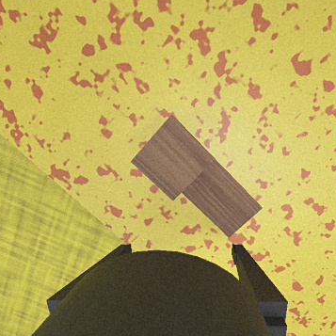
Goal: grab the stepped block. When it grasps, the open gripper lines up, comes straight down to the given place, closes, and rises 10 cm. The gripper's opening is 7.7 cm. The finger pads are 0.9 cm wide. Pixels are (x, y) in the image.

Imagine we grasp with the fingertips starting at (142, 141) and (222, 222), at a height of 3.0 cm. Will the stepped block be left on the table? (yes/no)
no
